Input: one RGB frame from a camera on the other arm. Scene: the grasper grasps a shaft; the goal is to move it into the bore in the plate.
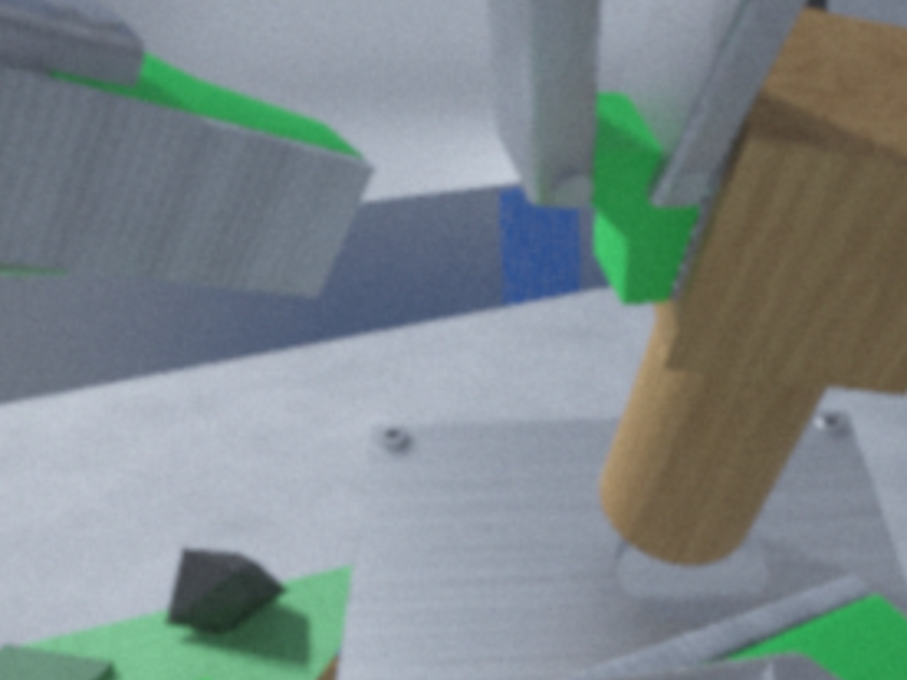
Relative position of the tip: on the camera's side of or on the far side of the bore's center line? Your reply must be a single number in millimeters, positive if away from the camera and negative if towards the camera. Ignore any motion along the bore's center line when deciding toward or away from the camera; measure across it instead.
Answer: 1.3
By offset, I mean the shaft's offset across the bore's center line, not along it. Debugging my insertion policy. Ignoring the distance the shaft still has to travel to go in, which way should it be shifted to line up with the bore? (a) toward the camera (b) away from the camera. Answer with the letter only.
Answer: a
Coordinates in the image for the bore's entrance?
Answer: (691, 562)
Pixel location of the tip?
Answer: (675, 500)
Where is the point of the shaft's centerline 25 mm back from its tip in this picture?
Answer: (713, 415)
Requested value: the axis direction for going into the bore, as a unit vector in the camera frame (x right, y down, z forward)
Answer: [-0.01, 0.72, 0.69]
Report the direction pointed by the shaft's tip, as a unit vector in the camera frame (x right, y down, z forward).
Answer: [-0.21, 0.67, 0.72]
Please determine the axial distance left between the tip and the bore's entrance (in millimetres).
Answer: 16.8
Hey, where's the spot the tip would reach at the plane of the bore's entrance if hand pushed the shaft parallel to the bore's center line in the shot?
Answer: (670, 554)
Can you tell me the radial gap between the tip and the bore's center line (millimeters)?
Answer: 4.7
